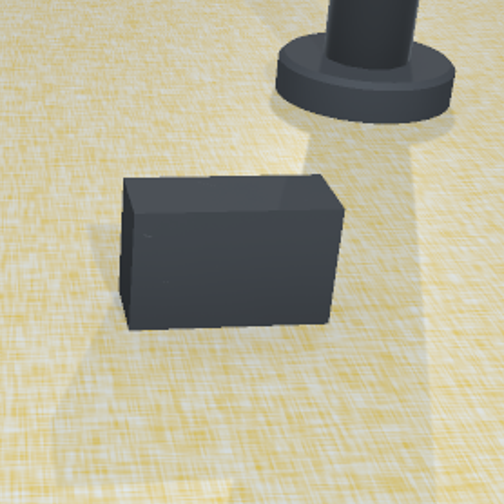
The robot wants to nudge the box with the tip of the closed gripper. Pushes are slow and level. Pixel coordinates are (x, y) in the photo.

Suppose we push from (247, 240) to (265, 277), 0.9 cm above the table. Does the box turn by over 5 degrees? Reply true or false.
true
